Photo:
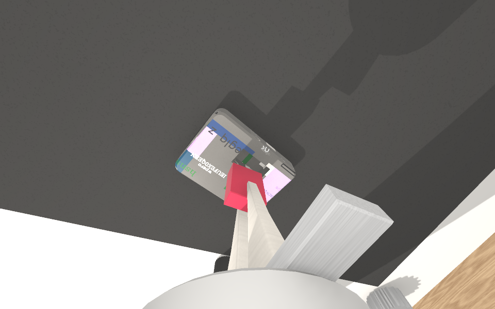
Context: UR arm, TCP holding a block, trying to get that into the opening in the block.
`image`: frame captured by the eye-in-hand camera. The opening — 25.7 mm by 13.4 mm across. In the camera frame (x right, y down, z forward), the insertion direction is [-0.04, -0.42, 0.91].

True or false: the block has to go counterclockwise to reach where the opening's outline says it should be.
False.
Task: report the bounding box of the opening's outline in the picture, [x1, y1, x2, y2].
[231, 148, 270, 181]
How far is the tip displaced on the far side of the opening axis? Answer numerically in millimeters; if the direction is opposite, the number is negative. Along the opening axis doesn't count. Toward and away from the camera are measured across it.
+4.7
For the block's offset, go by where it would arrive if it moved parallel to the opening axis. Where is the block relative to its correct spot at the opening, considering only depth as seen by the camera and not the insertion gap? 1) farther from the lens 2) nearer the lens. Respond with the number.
1
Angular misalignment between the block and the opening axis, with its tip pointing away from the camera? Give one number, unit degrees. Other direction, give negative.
0
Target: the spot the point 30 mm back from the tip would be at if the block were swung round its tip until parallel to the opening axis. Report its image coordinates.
x=245, y=199
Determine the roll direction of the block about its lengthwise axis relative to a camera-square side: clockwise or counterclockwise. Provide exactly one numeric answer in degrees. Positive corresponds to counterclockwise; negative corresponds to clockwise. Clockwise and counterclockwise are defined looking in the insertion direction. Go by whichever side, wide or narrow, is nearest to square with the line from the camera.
-25
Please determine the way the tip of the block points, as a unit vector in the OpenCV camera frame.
[-0.04, -0.42, 0.91]
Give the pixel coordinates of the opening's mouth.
x=251, y=165
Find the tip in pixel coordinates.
x=244, y=173
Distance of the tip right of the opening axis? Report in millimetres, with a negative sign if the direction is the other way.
-4.8
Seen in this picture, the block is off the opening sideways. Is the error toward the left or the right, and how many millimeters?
Toward the left, 4.8 mm
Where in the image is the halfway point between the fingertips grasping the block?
x=247, y=190
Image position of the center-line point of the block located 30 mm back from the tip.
x=245, y=199
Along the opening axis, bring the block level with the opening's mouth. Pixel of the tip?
x=244, y=171
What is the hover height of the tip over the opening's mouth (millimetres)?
2.7 mm
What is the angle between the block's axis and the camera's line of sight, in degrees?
30°
